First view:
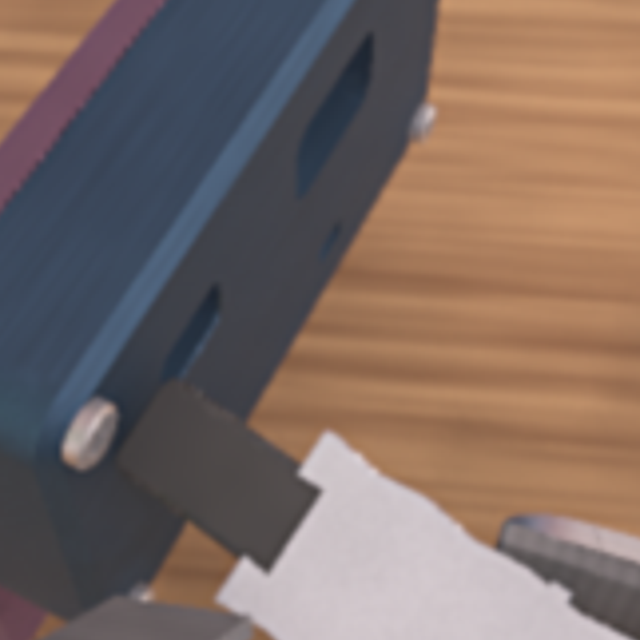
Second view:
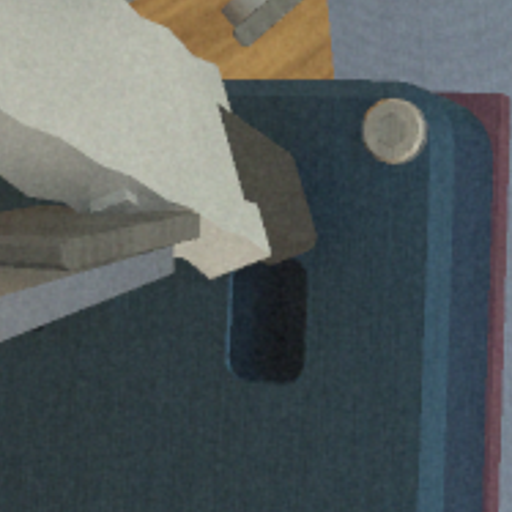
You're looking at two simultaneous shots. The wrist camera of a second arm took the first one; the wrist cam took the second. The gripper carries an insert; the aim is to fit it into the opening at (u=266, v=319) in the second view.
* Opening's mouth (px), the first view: (192, 339)
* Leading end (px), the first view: (150, 423)
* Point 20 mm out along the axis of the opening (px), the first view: (358, 416)
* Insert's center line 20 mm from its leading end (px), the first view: (305, 536)
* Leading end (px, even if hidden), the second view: (277, 208)
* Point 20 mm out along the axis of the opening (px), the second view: (186, 321)
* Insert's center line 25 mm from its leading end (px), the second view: (177, 148)
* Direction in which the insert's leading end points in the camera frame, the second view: [0.41, 0.29, 0.86]
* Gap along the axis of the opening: 1 mm
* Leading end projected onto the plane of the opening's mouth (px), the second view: (282, 209)
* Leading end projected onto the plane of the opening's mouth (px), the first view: (138, 417)
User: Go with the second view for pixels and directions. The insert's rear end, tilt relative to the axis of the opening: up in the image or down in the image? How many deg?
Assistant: Up, 9.5°
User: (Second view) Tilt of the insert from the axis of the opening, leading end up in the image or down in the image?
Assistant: Down
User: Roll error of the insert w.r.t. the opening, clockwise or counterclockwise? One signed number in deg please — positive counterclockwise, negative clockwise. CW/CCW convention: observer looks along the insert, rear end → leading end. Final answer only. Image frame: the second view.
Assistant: 23.0
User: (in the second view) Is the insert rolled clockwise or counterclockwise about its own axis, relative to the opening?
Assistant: Counterclockwise
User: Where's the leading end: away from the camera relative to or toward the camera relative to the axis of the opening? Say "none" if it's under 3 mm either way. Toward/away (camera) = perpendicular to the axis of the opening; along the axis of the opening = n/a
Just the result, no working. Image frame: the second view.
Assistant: none
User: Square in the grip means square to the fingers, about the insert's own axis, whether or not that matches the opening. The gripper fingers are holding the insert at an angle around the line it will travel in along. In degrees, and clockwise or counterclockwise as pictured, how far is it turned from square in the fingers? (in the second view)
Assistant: 23.2 degrees, counterclockwise
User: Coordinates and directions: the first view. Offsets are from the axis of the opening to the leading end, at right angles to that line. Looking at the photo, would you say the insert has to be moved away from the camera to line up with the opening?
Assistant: Yes
